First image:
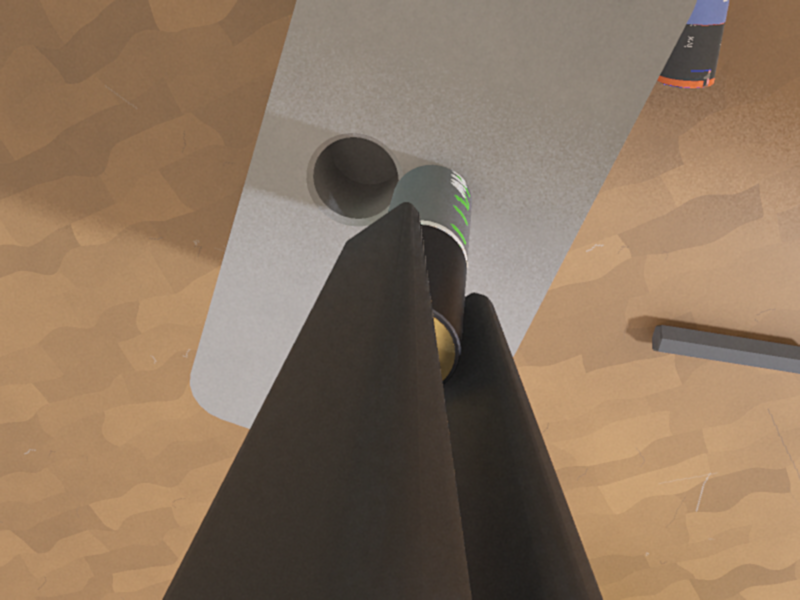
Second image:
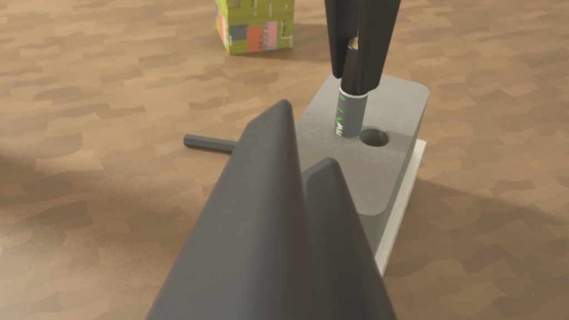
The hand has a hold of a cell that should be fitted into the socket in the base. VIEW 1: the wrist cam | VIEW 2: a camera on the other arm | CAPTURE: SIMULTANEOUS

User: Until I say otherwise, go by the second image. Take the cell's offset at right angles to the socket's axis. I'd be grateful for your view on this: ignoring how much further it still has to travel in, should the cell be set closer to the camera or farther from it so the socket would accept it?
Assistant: closer
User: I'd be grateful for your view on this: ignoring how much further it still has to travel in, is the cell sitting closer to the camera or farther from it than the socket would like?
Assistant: farther
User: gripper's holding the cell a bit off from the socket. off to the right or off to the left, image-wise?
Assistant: to the left
